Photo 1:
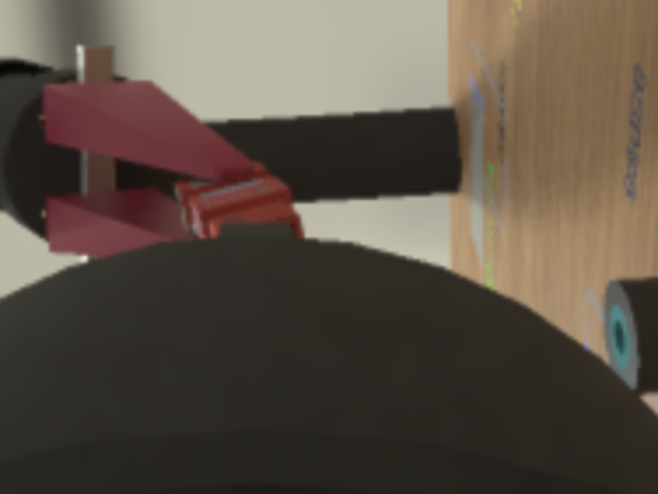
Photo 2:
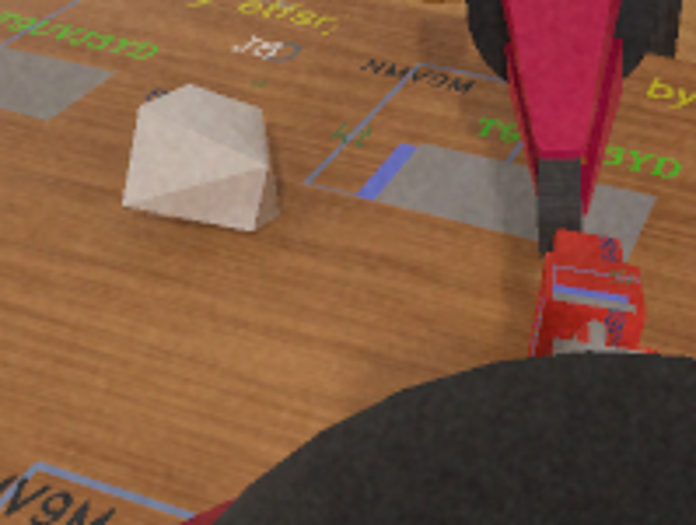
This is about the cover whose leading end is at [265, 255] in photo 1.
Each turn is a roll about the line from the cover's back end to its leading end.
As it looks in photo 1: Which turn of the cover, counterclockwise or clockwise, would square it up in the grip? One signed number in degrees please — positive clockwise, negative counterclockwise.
13

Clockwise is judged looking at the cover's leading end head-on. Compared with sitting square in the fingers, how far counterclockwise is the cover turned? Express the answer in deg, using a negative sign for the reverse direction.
13

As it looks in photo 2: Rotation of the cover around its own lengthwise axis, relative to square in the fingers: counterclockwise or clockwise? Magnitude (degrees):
clockwise, 13 degrees

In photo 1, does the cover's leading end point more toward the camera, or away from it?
toward
